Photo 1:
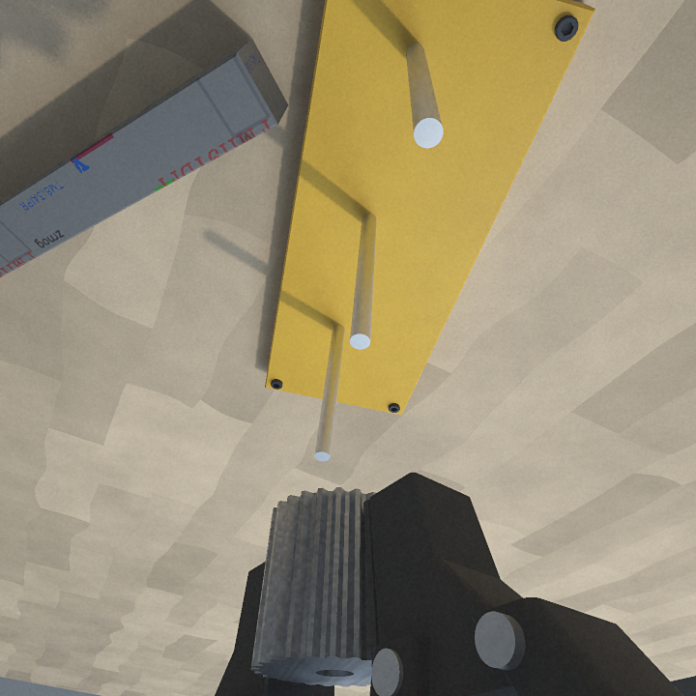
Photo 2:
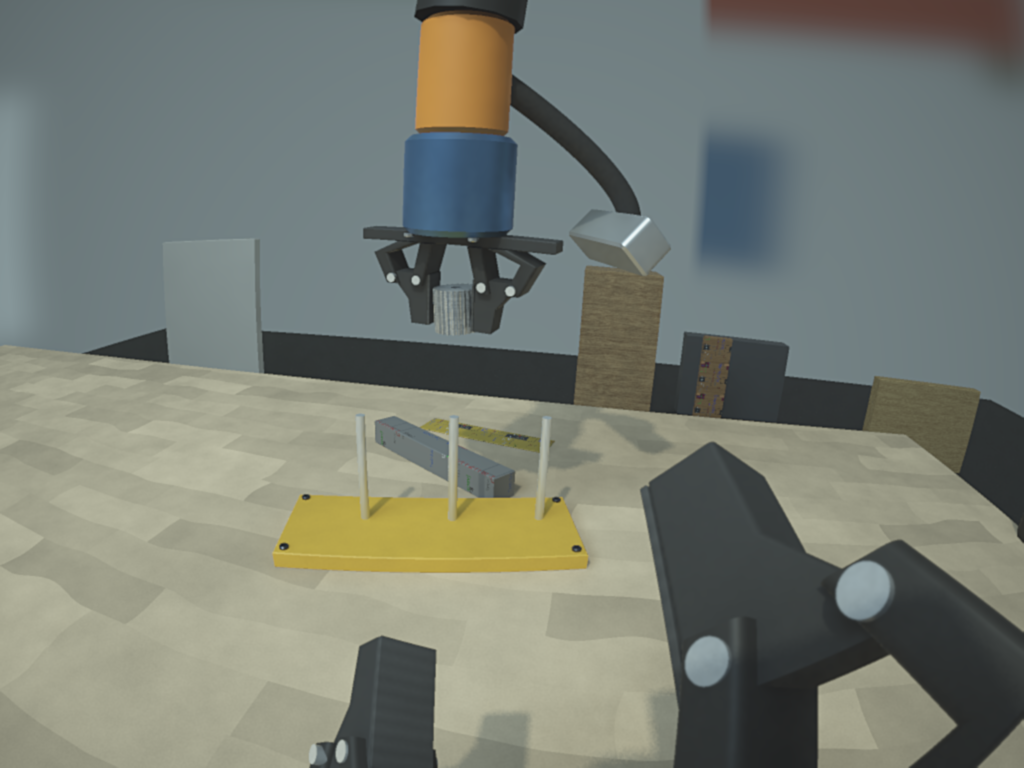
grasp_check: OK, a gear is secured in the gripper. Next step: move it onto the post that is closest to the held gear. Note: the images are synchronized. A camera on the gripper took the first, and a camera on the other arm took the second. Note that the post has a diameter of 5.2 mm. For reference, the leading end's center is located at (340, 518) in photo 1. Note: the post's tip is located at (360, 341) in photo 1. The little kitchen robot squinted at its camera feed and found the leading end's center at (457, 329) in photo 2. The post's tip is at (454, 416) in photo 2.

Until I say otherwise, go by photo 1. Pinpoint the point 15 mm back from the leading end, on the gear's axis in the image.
(336, 613)

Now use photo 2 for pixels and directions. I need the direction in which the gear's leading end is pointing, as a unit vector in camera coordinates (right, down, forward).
[0.01, 0.94, 0.34]

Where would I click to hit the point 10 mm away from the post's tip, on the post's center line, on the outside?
(454, 399)

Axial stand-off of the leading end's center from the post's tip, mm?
48.1 mm

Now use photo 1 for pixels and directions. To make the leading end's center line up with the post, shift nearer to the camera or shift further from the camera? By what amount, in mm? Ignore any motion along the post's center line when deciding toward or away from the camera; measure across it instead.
0.9 mm further

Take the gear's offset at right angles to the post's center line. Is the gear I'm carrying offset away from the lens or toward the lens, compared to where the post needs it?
It's offset toward the lens.

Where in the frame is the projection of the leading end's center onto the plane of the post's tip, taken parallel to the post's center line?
(355, 338)

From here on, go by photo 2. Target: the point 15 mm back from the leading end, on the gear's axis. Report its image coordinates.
(456, 301)

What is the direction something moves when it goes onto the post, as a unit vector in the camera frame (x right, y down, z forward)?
[-0.05, 0.96, 0.28]

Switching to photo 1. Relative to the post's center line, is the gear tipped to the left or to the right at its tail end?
right

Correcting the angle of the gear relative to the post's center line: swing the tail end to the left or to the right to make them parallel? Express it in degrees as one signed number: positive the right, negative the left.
-2.8

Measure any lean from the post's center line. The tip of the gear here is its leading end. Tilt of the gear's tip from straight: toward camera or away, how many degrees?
Toward, 4.7°

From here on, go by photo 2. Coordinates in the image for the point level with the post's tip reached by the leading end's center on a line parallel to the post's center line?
(455, 415)
